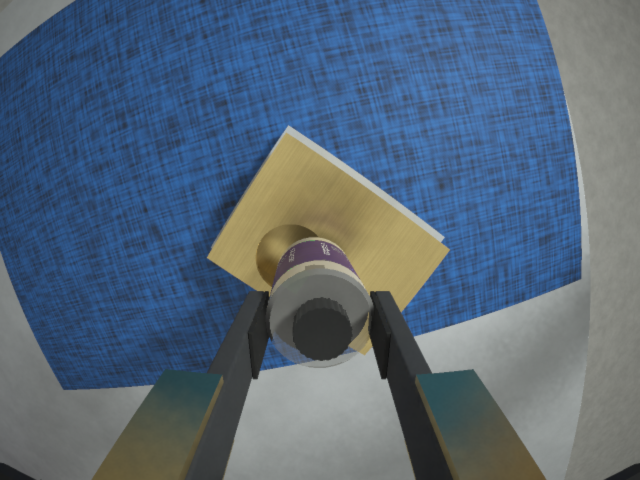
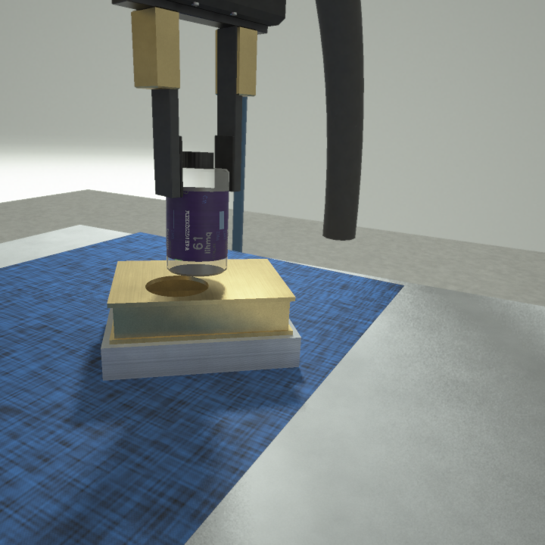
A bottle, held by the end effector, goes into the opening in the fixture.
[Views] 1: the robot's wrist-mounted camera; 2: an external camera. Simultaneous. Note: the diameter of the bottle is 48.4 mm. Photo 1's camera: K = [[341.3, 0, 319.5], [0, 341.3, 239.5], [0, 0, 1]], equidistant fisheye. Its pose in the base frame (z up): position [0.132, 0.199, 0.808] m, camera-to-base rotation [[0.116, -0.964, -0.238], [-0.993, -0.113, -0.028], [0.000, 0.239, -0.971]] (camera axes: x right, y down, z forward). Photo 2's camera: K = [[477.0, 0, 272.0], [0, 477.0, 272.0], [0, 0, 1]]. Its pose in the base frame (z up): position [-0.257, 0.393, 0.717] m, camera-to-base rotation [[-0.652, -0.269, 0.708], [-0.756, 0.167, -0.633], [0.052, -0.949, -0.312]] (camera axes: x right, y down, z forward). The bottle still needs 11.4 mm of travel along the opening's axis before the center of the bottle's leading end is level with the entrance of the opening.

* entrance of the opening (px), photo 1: (291, 259)
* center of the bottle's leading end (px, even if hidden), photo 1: (313, 272)
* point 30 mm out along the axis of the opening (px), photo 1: (287, 274)
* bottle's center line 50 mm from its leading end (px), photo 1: (317, 299)
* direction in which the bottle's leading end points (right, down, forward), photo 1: [-0.06, -0.18, 0.98]
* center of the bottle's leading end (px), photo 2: (197, 269)
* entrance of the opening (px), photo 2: (177, 285)
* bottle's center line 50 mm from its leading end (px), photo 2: (197, 208)
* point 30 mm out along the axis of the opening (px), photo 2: (177, 249)
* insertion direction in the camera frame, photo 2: [-0.05, 0.95, 0.31]
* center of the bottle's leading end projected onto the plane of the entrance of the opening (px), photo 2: (197, 283)
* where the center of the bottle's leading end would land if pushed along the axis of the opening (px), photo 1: (314, 267)
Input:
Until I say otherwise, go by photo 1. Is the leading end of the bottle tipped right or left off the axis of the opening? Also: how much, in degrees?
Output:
left, 3 degrees
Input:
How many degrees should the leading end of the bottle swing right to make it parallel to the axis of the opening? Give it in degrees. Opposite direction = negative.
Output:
3
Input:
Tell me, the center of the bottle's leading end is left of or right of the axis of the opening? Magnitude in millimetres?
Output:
right, 16.3 mm
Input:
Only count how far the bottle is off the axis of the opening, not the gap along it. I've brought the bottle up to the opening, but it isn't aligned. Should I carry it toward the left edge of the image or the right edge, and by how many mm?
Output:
The left edge, 16.3 mm
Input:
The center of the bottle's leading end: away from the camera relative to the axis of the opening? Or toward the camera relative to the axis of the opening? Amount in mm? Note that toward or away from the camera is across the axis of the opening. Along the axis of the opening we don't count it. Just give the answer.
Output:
away, 2.9 mm
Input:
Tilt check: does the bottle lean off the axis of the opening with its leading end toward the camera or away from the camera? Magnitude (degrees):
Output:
away, 4 degrees
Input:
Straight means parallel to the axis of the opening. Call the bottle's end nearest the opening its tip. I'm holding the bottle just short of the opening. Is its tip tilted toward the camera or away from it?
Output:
Away from the camera.
